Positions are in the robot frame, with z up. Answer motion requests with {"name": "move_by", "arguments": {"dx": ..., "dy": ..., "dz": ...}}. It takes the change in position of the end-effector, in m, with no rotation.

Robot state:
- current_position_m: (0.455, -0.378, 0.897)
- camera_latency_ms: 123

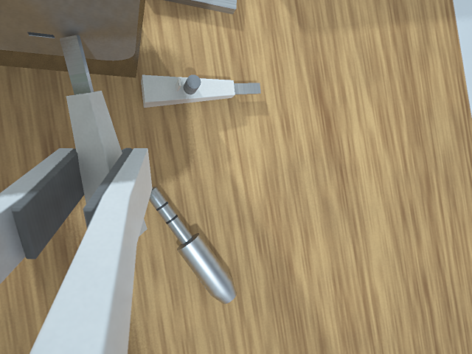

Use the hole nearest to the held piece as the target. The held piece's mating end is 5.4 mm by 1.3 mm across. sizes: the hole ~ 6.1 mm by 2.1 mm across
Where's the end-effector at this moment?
(0.455, -0.378, 0.897)
